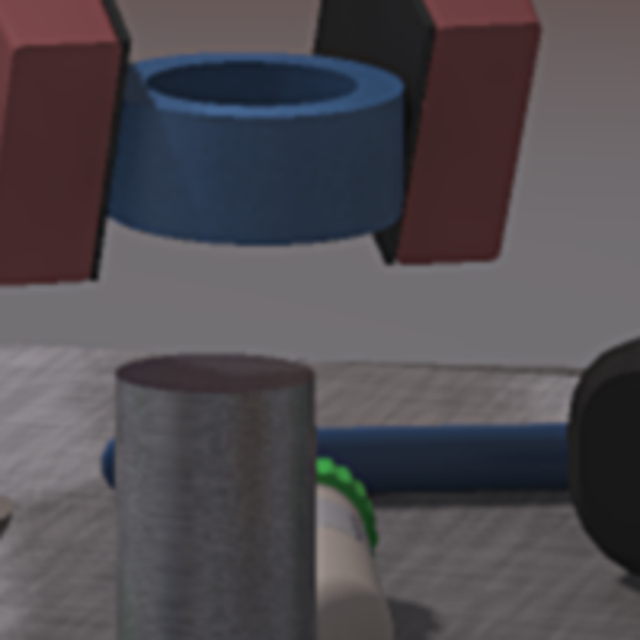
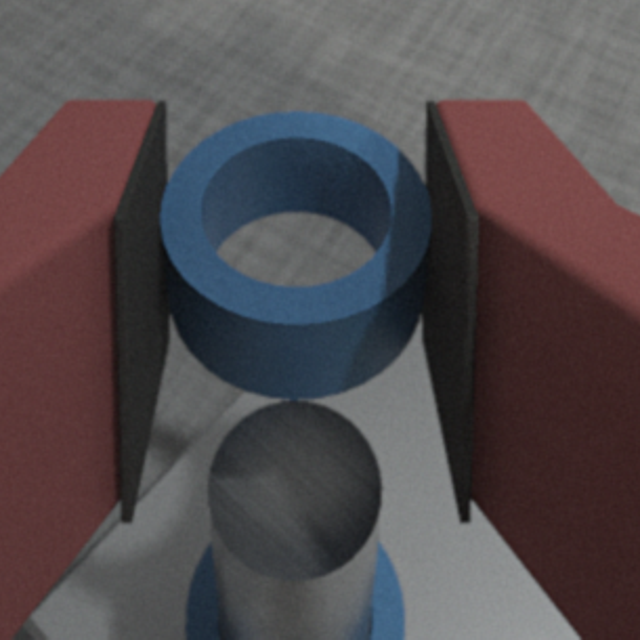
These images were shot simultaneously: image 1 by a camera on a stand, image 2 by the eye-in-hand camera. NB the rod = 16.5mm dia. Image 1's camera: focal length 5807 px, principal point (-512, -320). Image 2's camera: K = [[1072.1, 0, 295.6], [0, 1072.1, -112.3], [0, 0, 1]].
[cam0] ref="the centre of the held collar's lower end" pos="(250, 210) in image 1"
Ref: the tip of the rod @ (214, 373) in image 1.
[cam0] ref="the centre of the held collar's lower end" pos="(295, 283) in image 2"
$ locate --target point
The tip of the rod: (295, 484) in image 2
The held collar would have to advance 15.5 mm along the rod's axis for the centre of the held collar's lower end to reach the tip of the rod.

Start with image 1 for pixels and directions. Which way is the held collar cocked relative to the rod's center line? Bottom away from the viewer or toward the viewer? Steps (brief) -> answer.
If it were straight, the held collar would be seen about 80° from end-on
It's seen about 76° from end-on
Its upper end leans 80 - 76 = 4° toward the viewer, so its bottom points away from the viewer
Answer: away
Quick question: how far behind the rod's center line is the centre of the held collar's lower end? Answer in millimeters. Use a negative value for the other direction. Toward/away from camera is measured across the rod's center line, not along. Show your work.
Image 1: bottom at (250, 210), rod at (214, 373)
Image 2: bottom at (295, 283), rod at (295, 484)
Let g be the gap along the axis, d the offset away from image 1's camera, and s the offset to the right in image 1
s ≈ 3.0 mm
In image 1 it looks 13.0 mm out along the axis: 0.98 g + 0.2 d = 13.0
In image 2 it looks 16.6 mm out along the axis: 0.43 g - 0.87 d + 0.26 s = 16.6
Solving: g = 15.4 mm, d = -10.6 mm
Answer: -10.6
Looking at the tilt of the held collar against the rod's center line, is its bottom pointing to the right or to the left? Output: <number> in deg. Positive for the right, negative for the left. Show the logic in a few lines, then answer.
Bottom at (250, 210)
10 mm back along its center line: (251, 89)
If it were straight, that would be at (249, 87)
The difference has a component of 1.9 px to the right
At about 12.57 px/mm, that's 1.9 / 12.57 = 0.2 mm
Its upper end leans asin(0.2 / 10) = 1° that way, so its bottom points to the left
Answer: -1
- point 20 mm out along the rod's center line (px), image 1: (212, 133)
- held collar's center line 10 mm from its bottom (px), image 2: (296, 210)
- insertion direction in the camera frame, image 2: [0.00, 0.81, 0.58]
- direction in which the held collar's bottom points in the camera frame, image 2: [0.00, 0.85, 0.53]
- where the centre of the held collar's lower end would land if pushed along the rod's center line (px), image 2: (296, 373)
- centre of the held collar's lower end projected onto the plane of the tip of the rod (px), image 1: (252, 400)
